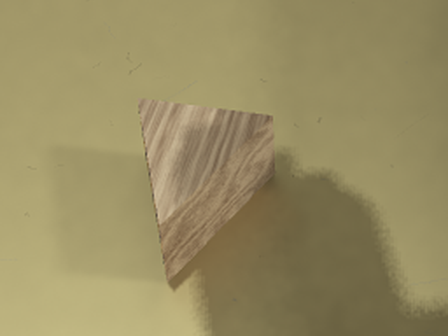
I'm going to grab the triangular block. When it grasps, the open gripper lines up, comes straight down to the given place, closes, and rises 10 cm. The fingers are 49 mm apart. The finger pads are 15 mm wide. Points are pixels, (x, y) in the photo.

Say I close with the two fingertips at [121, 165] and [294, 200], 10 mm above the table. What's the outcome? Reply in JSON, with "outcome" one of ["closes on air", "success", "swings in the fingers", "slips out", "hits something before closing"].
{"outcome": "success"}
